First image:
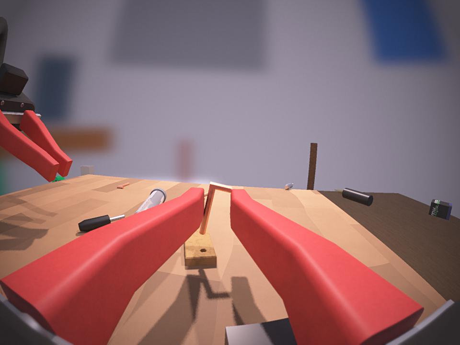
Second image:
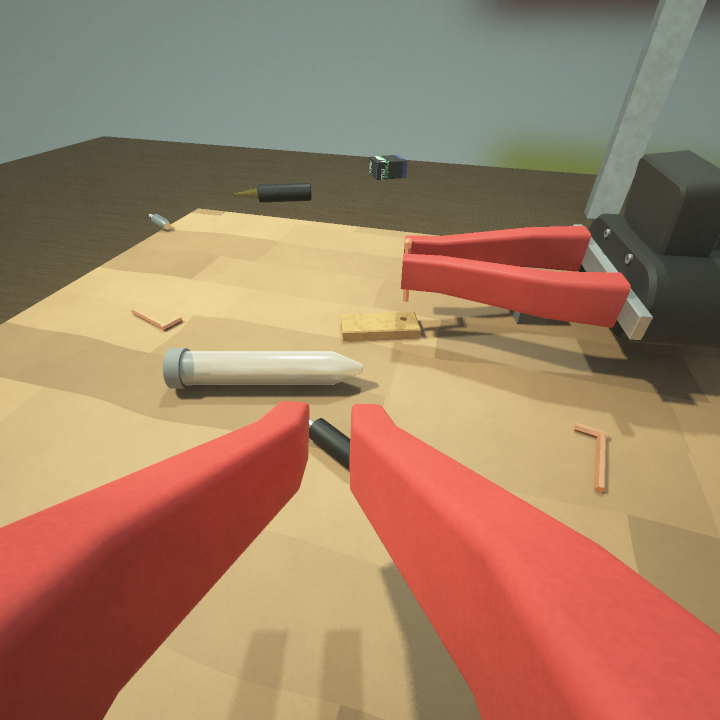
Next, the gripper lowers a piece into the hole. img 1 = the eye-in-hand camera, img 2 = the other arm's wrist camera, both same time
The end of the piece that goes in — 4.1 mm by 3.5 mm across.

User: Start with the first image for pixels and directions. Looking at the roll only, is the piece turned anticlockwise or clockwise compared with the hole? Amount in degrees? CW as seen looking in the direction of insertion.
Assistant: Unclear from this view: somewhere between 44 deg clockwise and 4 deg clockwise. I'd look again from closer, or from another side.
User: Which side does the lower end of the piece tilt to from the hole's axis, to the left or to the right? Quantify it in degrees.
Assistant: Left, 12 deg
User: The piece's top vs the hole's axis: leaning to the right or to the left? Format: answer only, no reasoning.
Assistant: Right
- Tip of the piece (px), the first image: (202,233)
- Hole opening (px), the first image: (203,250)
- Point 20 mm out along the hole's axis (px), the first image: (203,224)
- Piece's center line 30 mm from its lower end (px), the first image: (211,190)
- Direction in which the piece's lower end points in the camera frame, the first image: [-0.24, 0.97, 0.09]
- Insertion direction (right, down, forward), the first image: [-0.04, 0.99, 0.14]
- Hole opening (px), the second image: (403,318)
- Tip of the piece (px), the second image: (405,301)
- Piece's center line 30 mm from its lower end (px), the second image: (407,251)
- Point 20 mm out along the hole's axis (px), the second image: (406,290)
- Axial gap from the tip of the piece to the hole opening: 13.1 mm
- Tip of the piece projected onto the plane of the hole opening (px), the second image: (403,319)
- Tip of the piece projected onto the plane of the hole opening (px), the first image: (202,250)
